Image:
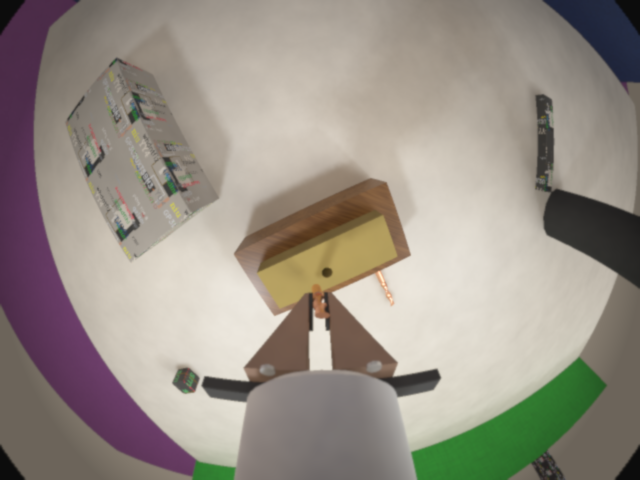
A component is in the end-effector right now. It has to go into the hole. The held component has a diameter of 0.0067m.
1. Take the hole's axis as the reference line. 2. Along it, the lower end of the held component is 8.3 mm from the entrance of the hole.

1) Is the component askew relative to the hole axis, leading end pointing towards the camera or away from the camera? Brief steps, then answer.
If it were straight, the component would be seen about 31° from end-on
It's seen about 11° from end-on
Its back end leans 31 - 11 = 20° towards the camera, so its leading end points away from the camera
Answer: away
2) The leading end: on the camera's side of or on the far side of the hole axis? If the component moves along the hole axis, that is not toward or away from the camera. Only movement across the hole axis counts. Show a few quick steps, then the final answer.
Leading end at [316, 288], hole at [326, 272]
Gap along the axis ≈ 8.3 mm
Pushed straight in, it lands at [315, 282]
Its miss has a component of 7.8 px away from the camera
Scale that way ≈ 1.2 px/mm
Offset = 7.8 / 1.2 = 6.5 mm
Answer: far side
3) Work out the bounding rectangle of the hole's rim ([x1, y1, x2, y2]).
[321, 267, 332, 277]
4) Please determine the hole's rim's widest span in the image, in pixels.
11
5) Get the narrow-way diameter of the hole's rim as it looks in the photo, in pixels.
10
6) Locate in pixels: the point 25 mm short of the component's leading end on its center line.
[317, 295]
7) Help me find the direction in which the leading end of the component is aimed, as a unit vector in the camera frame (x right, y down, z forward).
[-0.06, 0.02, 1.00]
